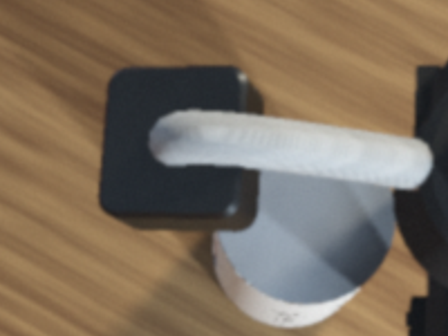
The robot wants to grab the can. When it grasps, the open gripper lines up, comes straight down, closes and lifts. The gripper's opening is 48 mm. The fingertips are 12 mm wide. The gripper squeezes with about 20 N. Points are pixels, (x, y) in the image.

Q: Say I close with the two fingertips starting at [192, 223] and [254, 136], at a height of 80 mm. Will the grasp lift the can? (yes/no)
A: no
